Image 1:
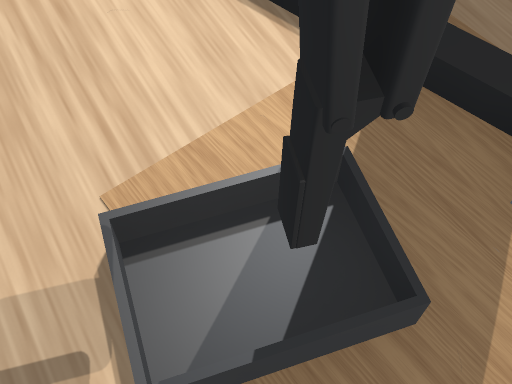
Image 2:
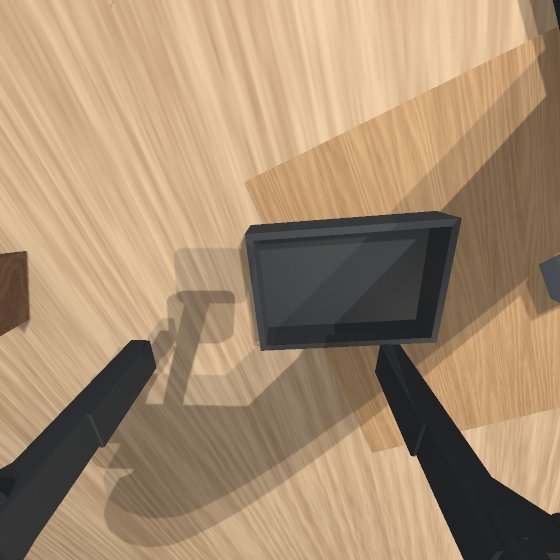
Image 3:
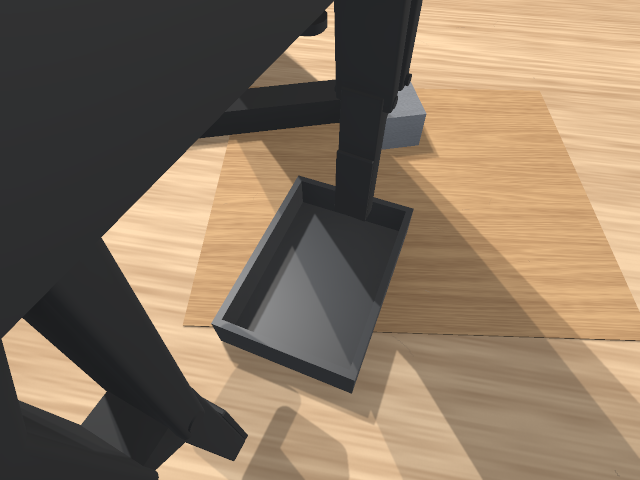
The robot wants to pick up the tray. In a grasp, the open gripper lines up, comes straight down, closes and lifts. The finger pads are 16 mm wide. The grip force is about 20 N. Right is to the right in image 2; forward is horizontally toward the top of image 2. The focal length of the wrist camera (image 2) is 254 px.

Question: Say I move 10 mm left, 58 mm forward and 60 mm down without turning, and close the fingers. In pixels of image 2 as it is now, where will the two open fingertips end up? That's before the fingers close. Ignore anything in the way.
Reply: (165, 209) and (341, 210)

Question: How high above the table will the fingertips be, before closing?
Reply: 7 mm

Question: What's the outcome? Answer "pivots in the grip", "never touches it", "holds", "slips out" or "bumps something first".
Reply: bumps something first

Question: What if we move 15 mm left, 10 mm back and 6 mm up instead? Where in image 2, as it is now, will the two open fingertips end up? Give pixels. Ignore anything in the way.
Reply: (120, 378) and (345, 383)

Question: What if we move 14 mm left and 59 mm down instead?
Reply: (175, 295) and (328, 297)

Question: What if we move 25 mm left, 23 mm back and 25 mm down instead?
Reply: (140, 356) and (313, 359)

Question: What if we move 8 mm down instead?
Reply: (161, 343) and (371, 347)

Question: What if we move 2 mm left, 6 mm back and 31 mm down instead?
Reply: (178, 327) and (355, 329)

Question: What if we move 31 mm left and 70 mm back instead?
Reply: (125, 448) and (304, 453)

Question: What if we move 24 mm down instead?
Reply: (174, 324) and (362, 327)
